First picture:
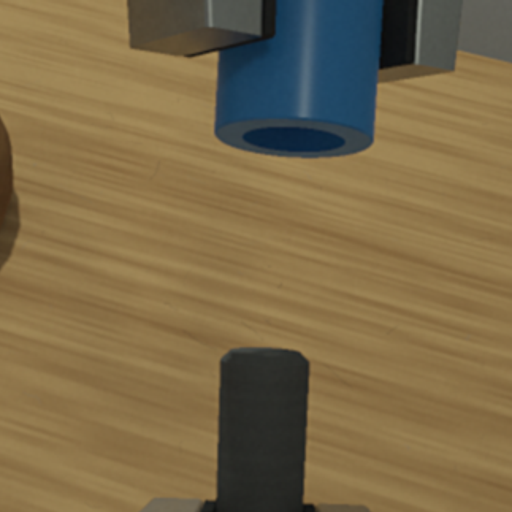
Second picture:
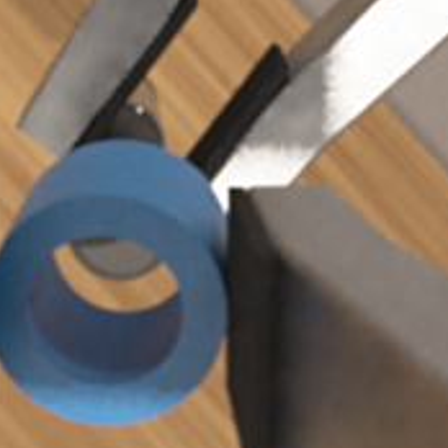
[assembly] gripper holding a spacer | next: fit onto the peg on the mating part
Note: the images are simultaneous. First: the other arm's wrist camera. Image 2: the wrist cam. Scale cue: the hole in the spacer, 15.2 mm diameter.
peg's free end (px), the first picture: (265, 351)
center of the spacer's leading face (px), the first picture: (293, 140)
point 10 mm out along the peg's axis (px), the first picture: (267, 286)
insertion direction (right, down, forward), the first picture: [-0.04, 0.98, 0.20]
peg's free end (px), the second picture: (120, 230)
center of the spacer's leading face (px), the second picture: (123, 244)
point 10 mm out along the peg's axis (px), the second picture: (121, 247)
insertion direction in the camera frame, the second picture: [0.00, -0.11, 0.99]
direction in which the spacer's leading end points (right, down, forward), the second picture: [0.10, -0.22, 0.97]
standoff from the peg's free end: 32 mm
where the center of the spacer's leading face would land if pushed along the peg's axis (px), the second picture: (121, 190)
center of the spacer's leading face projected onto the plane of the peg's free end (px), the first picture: (284, 355)
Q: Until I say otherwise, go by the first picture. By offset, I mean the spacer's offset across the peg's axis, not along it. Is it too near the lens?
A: Yes
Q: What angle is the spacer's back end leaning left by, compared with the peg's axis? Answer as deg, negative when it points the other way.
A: -1
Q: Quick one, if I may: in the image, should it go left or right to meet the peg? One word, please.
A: left
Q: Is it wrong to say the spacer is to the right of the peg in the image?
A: No
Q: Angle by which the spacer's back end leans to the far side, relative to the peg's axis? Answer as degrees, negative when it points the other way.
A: 8
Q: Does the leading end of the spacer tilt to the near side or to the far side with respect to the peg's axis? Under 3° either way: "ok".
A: near side
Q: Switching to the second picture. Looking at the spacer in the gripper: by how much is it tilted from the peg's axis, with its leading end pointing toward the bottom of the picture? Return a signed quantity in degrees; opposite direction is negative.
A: -6
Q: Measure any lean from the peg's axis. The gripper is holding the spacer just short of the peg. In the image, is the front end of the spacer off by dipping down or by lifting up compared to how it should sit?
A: up
